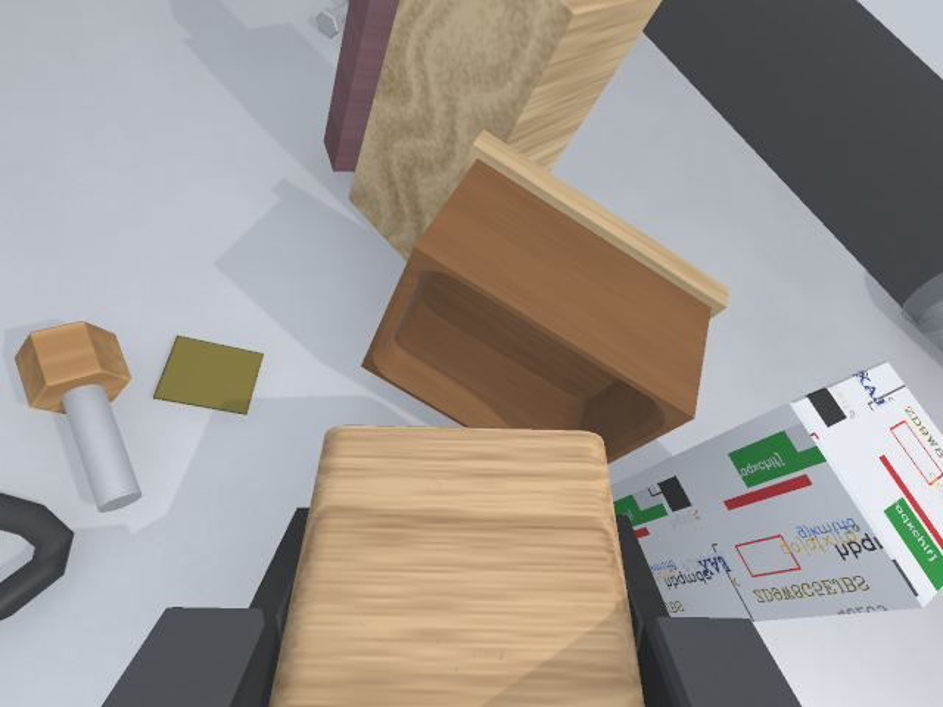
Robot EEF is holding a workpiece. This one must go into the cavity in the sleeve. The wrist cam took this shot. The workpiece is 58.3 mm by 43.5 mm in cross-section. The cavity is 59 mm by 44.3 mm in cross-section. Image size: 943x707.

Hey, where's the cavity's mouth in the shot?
(504, 388)

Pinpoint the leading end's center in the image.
(463, 473)

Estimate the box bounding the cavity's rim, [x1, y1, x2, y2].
[375, 267, 668, 476]

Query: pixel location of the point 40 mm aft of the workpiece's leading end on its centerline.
(458, 672)

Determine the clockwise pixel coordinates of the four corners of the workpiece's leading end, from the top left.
(319, 423), (609, 430), (572, 511), (352, 506)

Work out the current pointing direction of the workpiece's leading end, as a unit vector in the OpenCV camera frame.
[0.01, -0.79, 0.61]

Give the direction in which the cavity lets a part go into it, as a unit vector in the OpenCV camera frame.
[0.37, -0.72, 0.59]

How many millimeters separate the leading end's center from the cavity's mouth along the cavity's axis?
18.8 mm

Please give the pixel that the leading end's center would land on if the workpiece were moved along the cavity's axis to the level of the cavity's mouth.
(491, 410)

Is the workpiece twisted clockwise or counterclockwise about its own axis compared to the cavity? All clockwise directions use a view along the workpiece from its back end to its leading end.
counterclockwise

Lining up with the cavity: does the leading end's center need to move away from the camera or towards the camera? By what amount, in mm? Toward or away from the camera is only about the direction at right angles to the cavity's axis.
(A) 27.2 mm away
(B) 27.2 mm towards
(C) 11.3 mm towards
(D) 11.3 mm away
C

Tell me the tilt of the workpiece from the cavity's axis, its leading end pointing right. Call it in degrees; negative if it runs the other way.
-21

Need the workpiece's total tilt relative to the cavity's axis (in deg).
21°
